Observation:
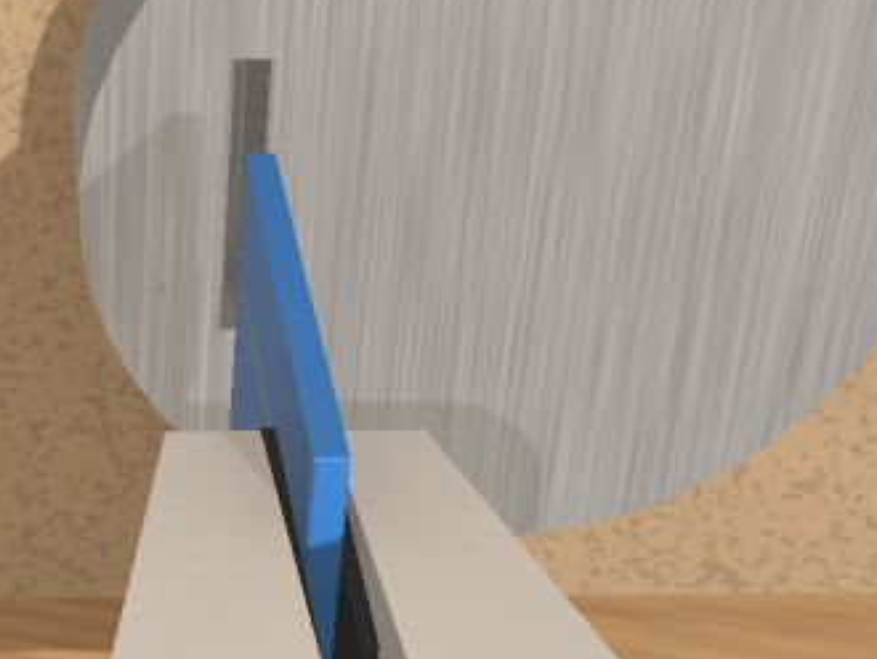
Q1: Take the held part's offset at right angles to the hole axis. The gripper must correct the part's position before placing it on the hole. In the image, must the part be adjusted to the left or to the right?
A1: To the right
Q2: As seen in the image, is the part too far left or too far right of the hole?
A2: Too far left
